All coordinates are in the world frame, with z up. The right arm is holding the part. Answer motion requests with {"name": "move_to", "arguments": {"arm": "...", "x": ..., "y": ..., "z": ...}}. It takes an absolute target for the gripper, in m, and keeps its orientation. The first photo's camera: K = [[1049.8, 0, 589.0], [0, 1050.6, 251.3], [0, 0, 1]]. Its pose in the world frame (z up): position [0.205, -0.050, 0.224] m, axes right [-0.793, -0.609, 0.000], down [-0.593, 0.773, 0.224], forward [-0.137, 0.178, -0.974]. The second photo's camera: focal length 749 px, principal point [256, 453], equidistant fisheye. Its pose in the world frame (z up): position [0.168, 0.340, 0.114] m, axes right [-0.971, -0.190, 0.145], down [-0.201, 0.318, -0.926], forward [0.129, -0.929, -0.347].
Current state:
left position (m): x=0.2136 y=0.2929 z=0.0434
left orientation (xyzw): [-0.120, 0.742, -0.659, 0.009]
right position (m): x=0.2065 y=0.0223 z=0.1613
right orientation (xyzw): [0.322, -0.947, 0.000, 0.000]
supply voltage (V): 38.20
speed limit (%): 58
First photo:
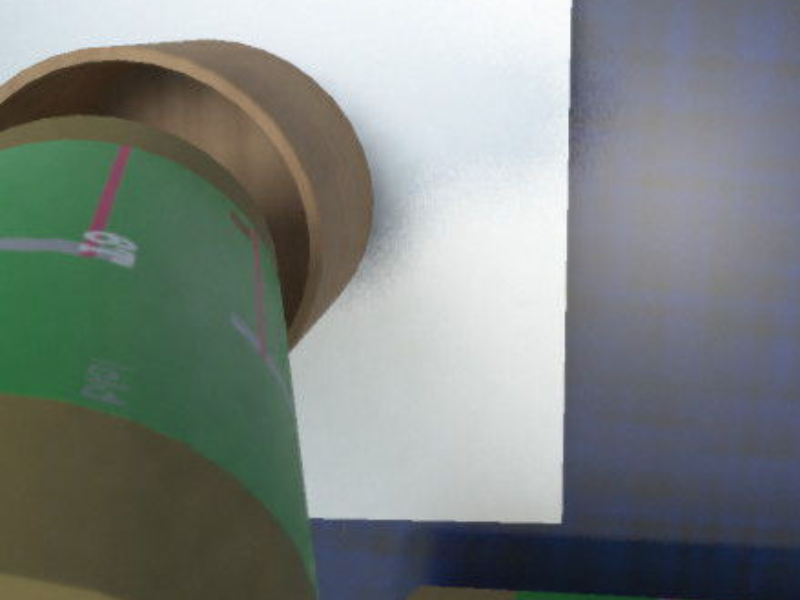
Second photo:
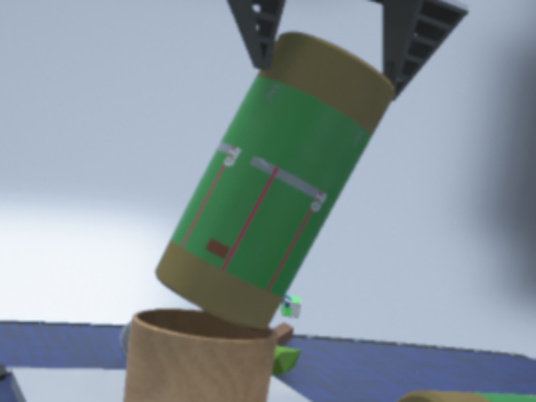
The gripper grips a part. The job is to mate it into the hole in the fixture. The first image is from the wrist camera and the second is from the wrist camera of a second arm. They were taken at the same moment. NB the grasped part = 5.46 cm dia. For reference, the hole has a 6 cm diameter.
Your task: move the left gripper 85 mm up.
{"name": "move_to", "arguments": {"arm": "left", "x": 0.2136, "y": 0.2929, "z": 0.1284}}
